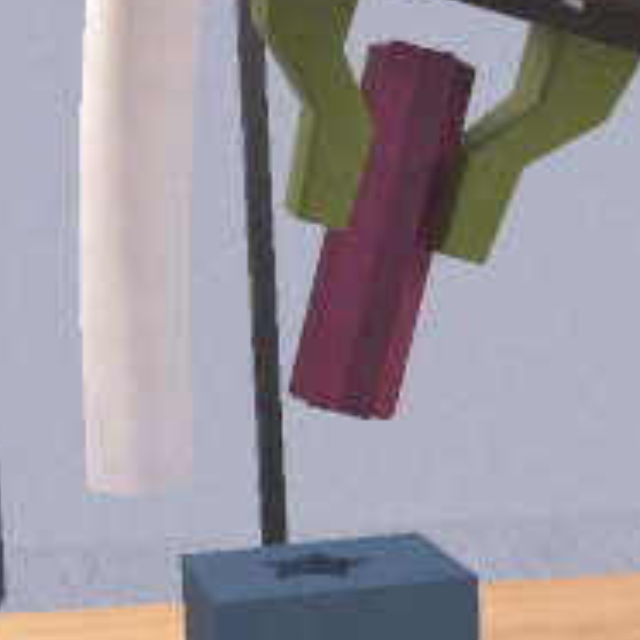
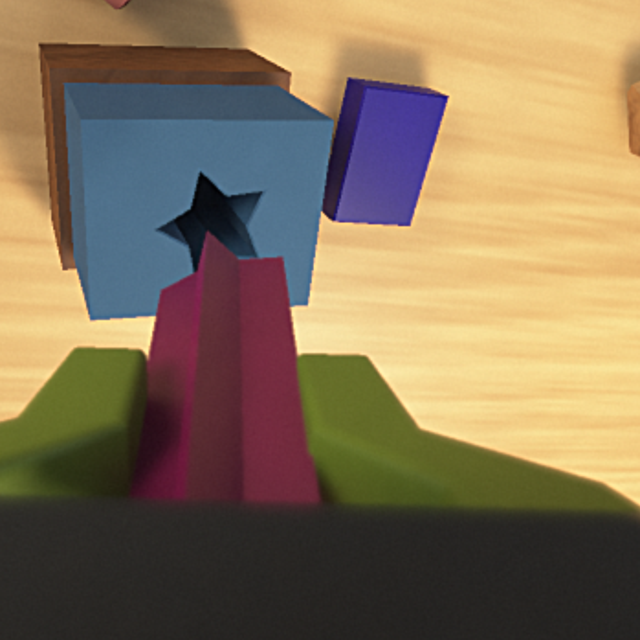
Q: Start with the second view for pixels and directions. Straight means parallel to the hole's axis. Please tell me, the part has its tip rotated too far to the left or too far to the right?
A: Too far to the right.

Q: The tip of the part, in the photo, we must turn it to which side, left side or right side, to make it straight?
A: left

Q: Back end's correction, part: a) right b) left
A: a

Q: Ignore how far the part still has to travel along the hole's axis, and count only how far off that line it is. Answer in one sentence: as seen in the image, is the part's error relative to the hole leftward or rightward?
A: Its error is leftward.

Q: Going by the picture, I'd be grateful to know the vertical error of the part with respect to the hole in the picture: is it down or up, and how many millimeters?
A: Up, 0.7 mm

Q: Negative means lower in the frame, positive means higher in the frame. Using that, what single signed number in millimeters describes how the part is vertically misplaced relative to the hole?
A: +0.7 mm

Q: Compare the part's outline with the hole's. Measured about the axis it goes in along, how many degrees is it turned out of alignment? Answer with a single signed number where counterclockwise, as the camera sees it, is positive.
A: +2 degrees
